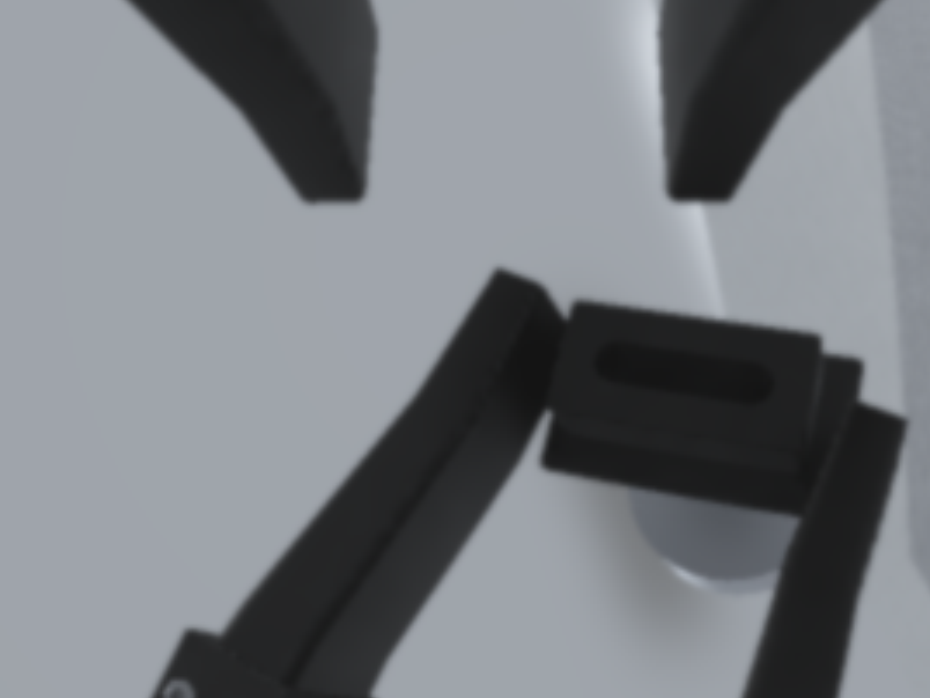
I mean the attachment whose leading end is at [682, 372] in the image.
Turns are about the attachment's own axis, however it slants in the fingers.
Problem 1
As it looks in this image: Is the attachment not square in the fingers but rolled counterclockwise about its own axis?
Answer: yes

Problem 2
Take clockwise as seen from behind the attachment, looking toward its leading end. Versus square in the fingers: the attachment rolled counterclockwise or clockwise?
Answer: clockwise
